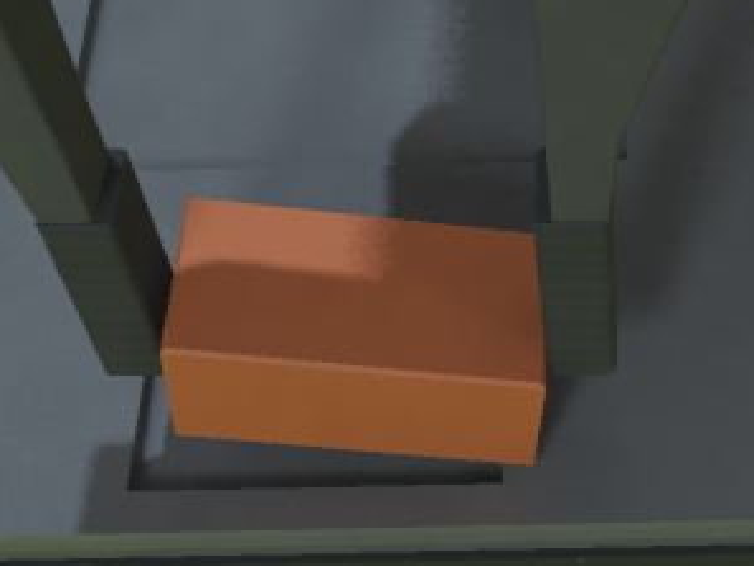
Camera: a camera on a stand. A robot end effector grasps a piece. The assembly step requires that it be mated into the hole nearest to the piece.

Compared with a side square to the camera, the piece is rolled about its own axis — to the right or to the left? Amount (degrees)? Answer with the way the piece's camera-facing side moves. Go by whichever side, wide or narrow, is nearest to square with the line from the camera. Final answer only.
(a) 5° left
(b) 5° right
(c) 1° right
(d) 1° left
a
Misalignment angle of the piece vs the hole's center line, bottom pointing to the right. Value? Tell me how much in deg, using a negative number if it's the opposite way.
-8
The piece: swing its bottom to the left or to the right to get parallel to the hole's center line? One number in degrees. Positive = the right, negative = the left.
8
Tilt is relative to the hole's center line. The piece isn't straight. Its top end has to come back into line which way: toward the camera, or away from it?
away
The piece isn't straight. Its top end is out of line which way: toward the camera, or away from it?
toward
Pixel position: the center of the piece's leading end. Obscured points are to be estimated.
(364, 376)
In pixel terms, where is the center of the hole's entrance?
(321, 401)
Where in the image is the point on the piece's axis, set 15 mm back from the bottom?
(364, 313)
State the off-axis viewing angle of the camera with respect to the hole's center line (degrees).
38
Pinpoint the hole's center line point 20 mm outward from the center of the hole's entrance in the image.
(295, 316)
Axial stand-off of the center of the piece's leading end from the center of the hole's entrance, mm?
5.2 mm
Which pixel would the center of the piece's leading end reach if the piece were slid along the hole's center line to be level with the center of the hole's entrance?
(370, 397)
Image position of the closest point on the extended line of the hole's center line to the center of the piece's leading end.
(315, 380)
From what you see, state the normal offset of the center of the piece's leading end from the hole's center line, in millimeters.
7.3
